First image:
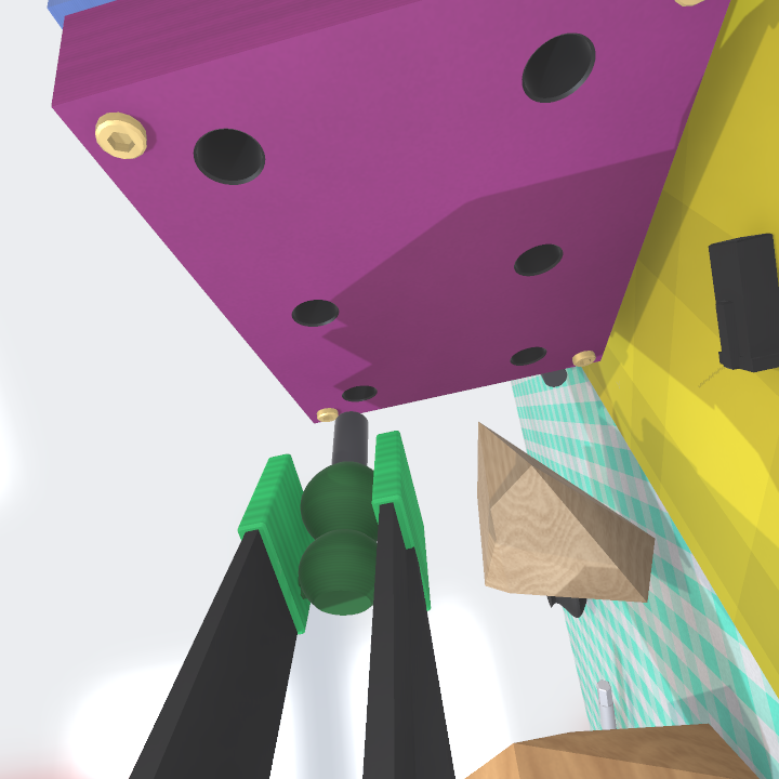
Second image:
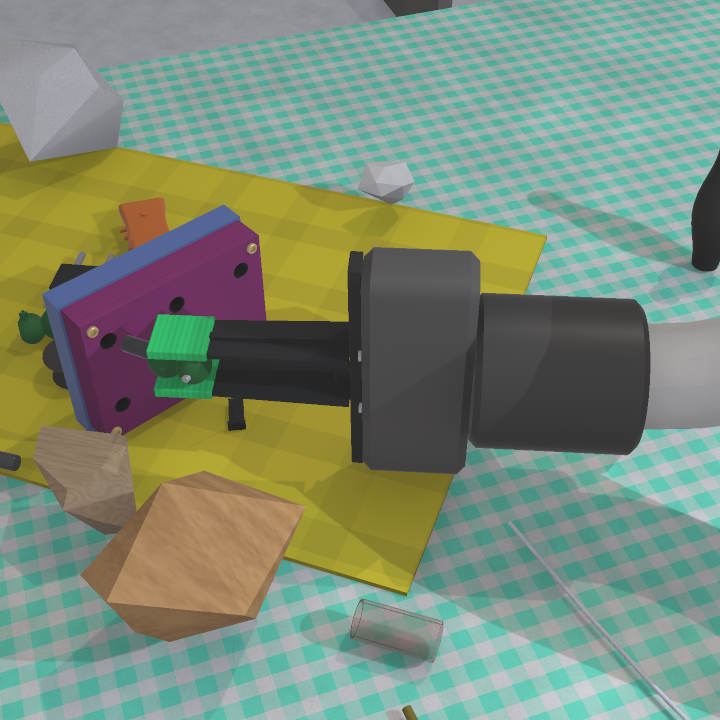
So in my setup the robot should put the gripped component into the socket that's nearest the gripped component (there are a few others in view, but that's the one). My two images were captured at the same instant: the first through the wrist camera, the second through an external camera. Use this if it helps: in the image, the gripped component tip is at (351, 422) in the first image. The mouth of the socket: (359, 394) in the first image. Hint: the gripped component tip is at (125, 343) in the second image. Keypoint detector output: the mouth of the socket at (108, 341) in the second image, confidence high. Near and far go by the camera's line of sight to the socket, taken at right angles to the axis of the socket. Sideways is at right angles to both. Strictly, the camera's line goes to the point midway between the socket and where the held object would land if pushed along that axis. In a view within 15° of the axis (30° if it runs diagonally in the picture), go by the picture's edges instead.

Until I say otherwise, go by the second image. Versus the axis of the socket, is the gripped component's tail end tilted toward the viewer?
No
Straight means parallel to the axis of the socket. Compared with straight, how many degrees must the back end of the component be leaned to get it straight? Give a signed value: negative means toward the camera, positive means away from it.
-4°
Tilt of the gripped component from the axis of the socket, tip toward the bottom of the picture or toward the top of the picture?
Down
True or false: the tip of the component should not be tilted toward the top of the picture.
False
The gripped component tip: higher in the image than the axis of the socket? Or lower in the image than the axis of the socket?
Higher
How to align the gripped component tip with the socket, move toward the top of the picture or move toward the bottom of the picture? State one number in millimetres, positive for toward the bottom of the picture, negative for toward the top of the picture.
5
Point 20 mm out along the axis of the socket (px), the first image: (370, 465)
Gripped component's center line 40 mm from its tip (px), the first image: (344, 570)
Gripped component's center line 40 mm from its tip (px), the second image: (193, 365)
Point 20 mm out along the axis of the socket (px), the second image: (130, 362)
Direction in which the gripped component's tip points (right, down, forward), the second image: [-0.88, -0.26, 0.40]
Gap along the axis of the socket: 9 mm
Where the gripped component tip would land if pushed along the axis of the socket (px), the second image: (115, 333)
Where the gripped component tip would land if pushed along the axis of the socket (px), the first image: (347, 389)
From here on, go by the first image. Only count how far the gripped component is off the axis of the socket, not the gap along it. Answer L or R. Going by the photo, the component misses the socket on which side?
L
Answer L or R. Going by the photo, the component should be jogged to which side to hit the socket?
R
